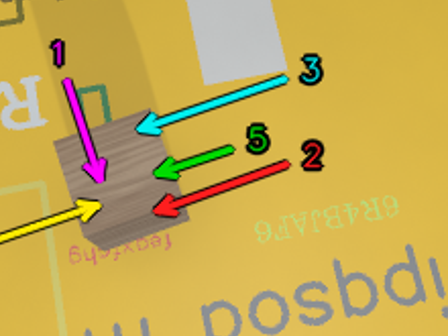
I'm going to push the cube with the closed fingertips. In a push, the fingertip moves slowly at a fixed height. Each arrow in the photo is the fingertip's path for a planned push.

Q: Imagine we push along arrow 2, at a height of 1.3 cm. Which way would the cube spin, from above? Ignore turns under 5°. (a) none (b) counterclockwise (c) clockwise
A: c
